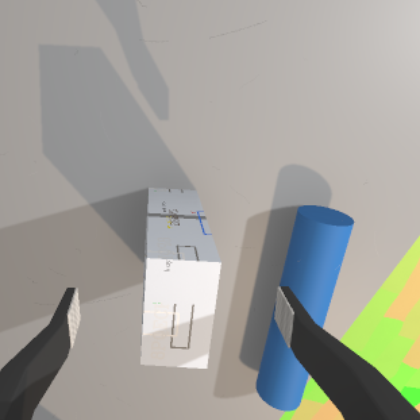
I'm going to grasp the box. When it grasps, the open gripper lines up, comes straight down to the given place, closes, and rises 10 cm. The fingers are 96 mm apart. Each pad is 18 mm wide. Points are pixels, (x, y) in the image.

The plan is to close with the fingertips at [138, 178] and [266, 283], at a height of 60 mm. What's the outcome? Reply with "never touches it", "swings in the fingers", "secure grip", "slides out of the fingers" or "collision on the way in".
slides out of the fingers
